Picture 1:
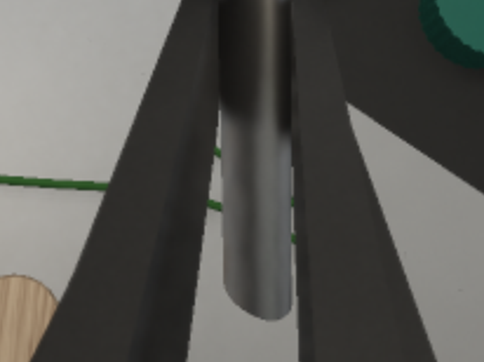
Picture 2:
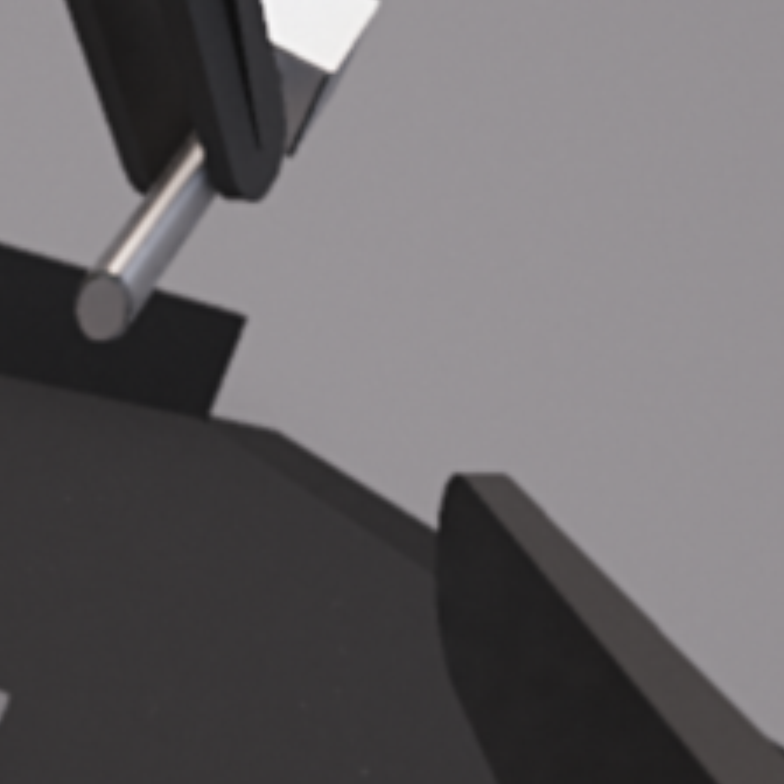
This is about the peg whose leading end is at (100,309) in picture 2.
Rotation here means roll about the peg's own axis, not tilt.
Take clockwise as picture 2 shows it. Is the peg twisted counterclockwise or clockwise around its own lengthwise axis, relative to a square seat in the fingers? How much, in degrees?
32° clockwise
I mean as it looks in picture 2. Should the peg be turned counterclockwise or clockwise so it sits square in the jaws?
counterclockwise
